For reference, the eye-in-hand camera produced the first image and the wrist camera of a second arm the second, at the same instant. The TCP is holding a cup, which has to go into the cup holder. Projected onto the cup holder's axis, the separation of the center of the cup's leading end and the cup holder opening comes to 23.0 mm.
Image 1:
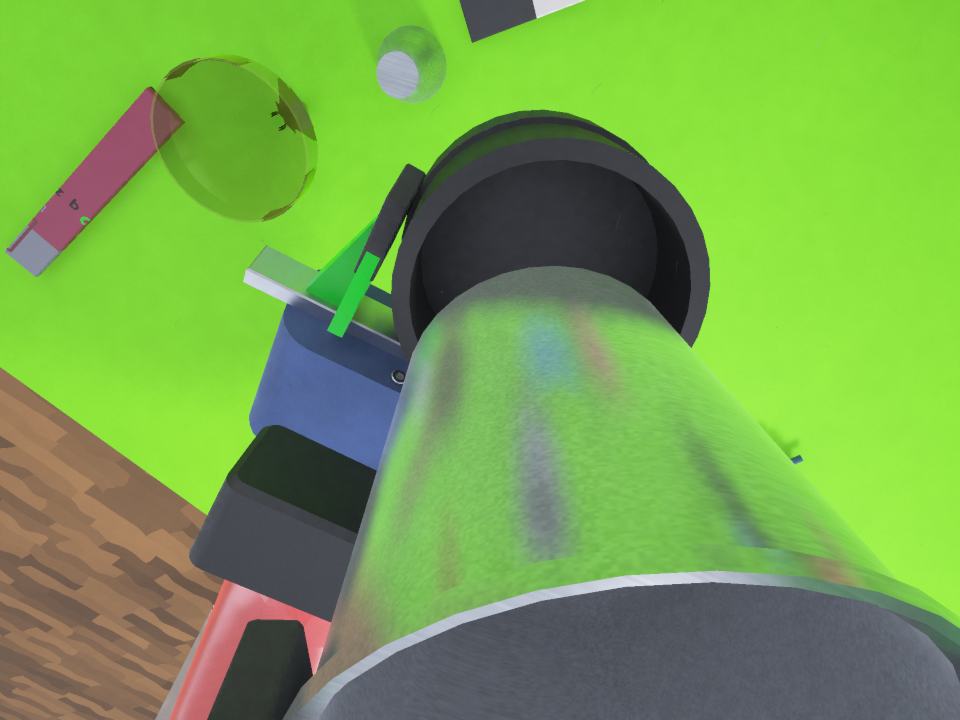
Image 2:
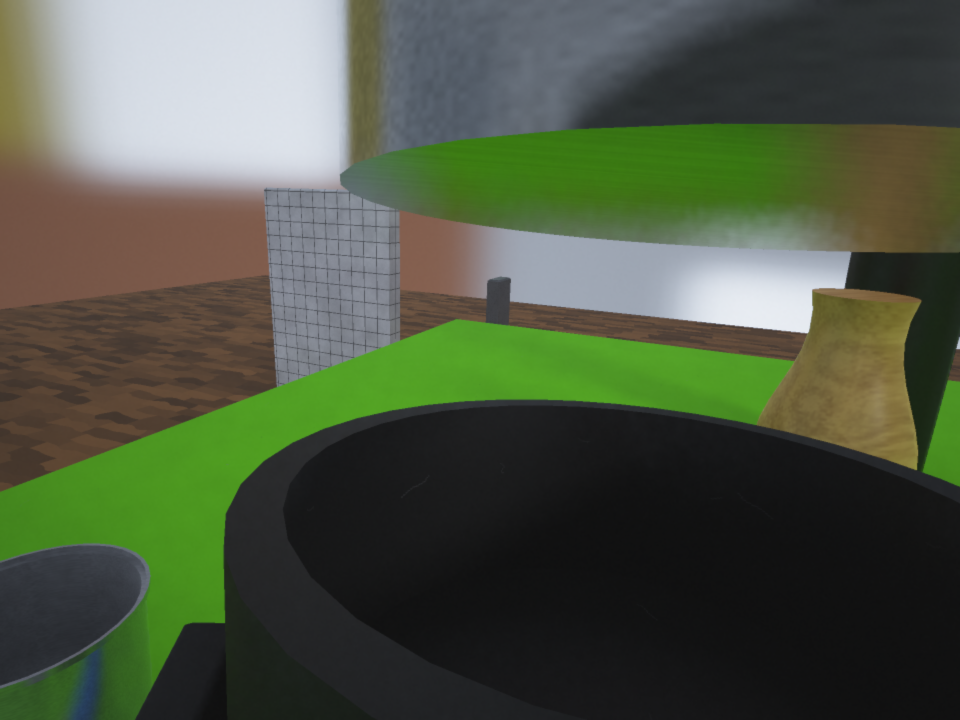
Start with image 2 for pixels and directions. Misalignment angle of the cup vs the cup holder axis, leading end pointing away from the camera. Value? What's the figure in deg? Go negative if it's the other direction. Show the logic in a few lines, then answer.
If it were straight, the cup would be seen about 96° from end-on
It's seen about 96° from end-on
Its back end leans 96 - 96 = 0°
So: 0

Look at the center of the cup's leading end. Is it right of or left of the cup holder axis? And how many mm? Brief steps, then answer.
Leading end at (705, 221), cup holder at (624, 481)
Gap along the axis ≈ 23.0 mm
Pushed straight in, it lands at (673, 522)
Its miss has a component of 52.9 px right
Scale that way ≈ 12.24 px/mm
Offset = 52.9 / 12.24 = 4.3 mm
So: 4.3 mm right

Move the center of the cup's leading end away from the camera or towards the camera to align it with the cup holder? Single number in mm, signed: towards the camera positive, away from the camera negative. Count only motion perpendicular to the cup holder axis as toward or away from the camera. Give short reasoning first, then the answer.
Image 2: leading end at (705, 221), cup holder at (624, 481)
Image 1: leading end at (543, 396), cup holder at (549, 306)
Let g be the gap along the axis, d the offset away from image 2's camera, and s the offset to the right in image 2
s ≈ 4.3 mm
In image 2 it looks 19.0 mm out along the axis: 0.94 g + 0.33 d - 0.01 s = 19.0
In image 1 it looks -5.3 mm across the axis (right is positive): 0.91 d + 0.41 s = -5.3
Solving: g = 23.0 mm, d = -7.8 mm
So: -7.8

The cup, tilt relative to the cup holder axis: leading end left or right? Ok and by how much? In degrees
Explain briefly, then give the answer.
Leading end at (705, 221)
10 mm back along its center line: (726, 73)
If it were straight, that would be at (721, 73)
The difference has a component of 5.3 px right
At about 15.66 px/mm, that's 5.3 / 15.66 = 0.3 mm
Its back end leans asin(0.3 / 10) = 2° that way, so its leading end points left
So: 2° left

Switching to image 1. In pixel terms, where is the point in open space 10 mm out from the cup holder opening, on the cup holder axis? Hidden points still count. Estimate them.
(554, 326)

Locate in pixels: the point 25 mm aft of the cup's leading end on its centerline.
(562, 490)

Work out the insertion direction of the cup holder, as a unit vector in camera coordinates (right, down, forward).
[0.01, -0.48, 0.88]

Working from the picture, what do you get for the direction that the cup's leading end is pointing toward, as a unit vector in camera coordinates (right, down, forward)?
[-0.02, -0.50, 0.87]

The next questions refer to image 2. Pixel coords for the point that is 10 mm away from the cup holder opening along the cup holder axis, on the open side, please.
(633, 376)

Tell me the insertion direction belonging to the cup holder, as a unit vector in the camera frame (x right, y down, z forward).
[-0.05, 0.99, 0.15]

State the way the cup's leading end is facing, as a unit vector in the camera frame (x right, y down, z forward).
[-0.08, 0.98, 0.16]

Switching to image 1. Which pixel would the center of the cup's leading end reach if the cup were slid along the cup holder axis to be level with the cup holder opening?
(533, 341)

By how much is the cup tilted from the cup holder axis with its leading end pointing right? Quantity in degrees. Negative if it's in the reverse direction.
-1
